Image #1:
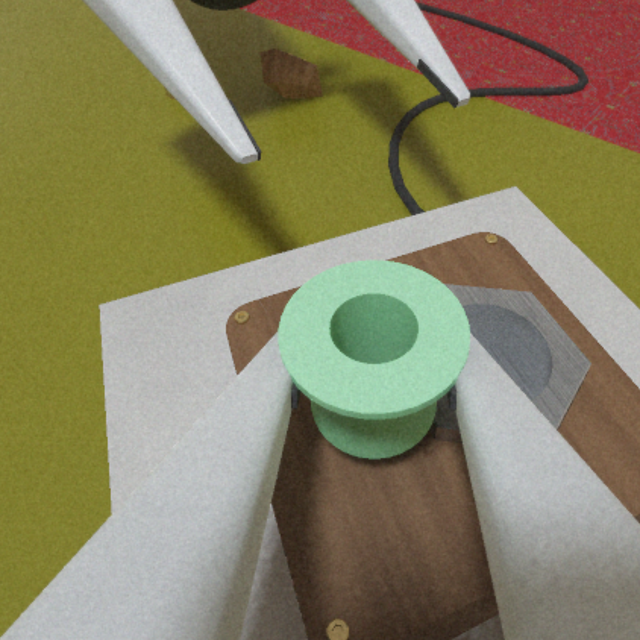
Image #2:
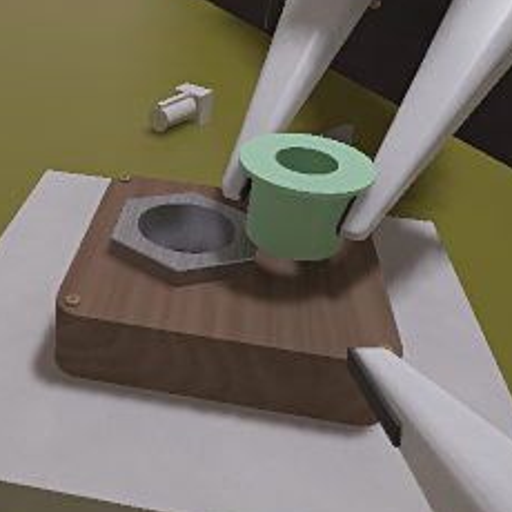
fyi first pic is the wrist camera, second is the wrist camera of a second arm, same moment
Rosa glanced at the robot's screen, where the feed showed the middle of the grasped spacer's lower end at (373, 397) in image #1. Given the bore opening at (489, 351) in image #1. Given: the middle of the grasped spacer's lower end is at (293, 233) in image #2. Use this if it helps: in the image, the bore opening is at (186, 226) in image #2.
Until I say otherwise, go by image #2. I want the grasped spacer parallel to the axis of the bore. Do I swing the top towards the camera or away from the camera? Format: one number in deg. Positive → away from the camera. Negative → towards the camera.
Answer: 2

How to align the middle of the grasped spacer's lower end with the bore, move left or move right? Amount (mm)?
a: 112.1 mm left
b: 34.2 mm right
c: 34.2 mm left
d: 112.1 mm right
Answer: c
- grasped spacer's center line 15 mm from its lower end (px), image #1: (373, 359)
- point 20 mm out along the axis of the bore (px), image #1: (500, 302)
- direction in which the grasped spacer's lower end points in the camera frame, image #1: [0.01, 0.80, 0.60]
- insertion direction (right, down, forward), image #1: [0.01, 0.78, 0.62]
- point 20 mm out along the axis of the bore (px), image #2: (193, 171)
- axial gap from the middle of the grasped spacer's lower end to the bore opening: 2.0 mm
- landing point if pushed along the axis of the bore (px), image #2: (292, 239)
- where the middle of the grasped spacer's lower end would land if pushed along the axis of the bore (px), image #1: (373, 401)

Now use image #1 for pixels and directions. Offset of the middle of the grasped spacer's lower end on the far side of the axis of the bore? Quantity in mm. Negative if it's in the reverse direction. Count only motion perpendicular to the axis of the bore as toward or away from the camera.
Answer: -20.5

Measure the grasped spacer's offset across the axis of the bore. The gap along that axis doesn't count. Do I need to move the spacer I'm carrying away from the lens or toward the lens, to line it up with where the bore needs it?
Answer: I need to move it away from the lens.
